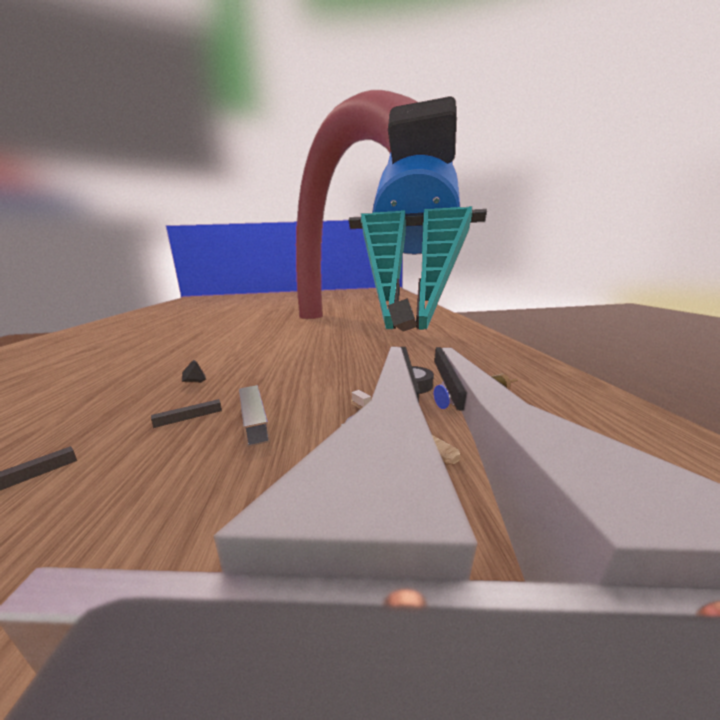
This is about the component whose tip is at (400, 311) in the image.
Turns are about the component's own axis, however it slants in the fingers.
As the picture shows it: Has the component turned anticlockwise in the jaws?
yes
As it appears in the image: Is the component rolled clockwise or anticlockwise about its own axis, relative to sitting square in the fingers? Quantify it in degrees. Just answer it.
anticlockwise, 19°
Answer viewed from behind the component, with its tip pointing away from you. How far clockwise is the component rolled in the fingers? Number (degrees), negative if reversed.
19
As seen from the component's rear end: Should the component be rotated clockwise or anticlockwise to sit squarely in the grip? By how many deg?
anticlockwise, 19°
